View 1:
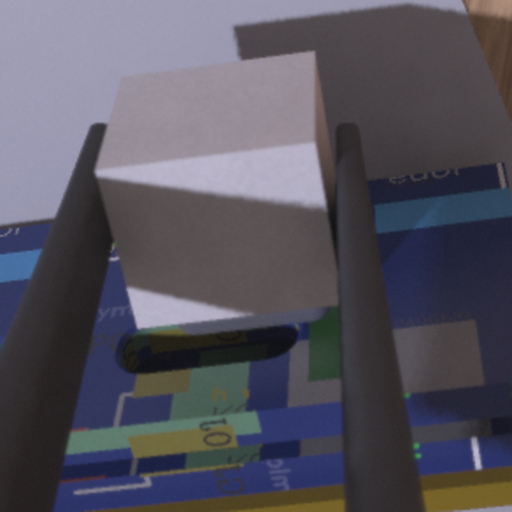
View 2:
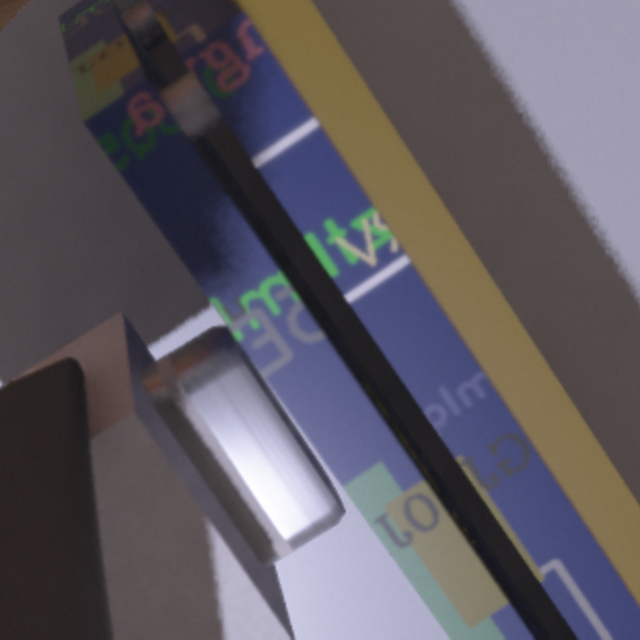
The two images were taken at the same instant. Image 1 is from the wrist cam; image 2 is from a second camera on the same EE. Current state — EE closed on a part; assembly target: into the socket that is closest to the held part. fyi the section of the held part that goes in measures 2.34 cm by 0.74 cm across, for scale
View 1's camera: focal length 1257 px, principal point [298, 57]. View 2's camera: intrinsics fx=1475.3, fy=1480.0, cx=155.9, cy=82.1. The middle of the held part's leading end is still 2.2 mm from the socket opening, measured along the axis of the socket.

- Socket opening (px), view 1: [208, 338]
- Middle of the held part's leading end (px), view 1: [255, 312]
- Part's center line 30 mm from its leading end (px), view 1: [218, 139]
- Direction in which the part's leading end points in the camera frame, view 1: [0.15, 0.88, 0.45]
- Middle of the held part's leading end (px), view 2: [286, 419]
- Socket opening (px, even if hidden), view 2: [348, 471]
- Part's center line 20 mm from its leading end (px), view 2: [114, 524]
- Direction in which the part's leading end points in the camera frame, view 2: [0.84, -0.53, -0.06]
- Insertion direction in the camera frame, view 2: [0.83, -0.56, -0.03]
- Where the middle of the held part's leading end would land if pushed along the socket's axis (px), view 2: [304, 406]
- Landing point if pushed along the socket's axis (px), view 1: [257, 323]
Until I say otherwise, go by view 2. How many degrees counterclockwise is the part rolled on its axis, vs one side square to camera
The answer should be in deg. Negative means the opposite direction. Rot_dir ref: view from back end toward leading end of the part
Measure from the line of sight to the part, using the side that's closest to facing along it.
-26
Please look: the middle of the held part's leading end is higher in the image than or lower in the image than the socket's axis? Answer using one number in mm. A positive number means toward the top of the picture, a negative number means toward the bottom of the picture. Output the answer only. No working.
7.4
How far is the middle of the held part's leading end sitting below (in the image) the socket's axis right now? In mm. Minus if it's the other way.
-7.4
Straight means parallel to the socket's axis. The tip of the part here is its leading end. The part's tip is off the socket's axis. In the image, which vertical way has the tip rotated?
Down
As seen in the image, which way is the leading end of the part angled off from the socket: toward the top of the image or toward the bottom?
bottom
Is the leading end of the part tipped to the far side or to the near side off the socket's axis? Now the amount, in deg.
Near side, 1°
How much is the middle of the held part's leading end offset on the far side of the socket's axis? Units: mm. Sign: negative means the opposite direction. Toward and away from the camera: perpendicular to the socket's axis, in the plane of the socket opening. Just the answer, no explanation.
-1.8
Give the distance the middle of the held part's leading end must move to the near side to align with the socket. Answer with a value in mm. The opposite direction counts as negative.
-1.8
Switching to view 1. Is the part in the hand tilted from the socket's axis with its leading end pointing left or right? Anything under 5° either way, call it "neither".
neither
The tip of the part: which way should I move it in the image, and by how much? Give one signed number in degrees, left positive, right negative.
-2°
